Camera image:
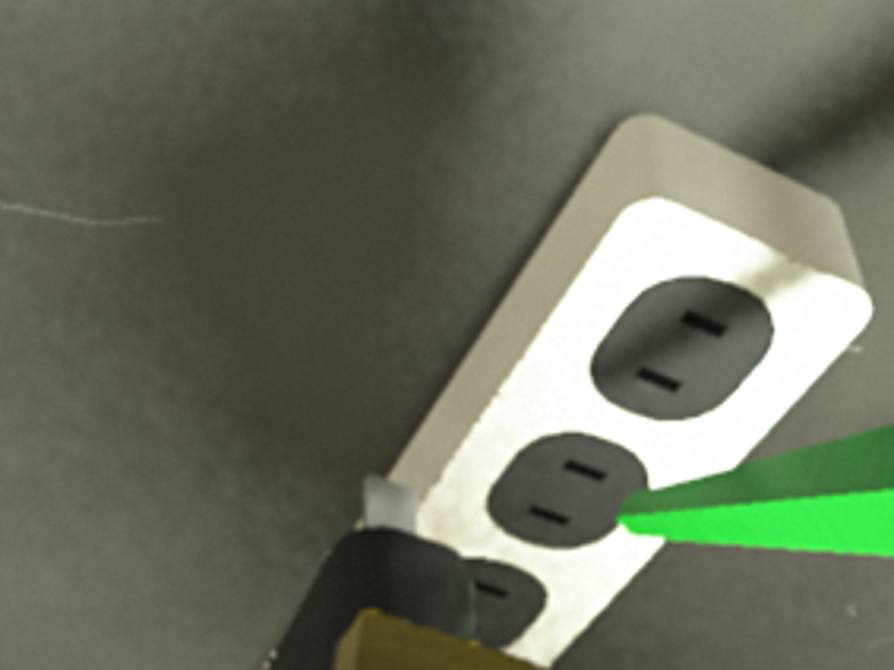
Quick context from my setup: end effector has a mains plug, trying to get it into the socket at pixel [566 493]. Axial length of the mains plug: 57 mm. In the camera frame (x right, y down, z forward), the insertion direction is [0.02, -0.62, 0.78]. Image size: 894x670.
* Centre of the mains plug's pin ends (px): (370, 522)
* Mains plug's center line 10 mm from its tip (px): (366, 579)
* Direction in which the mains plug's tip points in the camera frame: [-0.09, -0.47, 0.88]
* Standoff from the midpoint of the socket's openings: 0.0370 m
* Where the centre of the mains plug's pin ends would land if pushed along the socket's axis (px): (403, 326)
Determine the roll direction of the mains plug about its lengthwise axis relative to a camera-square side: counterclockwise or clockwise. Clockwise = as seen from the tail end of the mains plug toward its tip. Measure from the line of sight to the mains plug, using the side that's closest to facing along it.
Clockwise
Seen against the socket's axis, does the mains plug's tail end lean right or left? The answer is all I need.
Right
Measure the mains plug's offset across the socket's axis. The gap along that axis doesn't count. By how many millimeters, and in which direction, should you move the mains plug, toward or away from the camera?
34.3 mm away from the camera
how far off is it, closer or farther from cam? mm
closer, 34.3 mm
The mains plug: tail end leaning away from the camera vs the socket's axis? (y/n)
No
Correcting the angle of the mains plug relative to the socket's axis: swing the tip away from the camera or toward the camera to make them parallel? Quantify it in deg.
Toward, 11°
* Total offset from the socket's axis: 0.0439 m
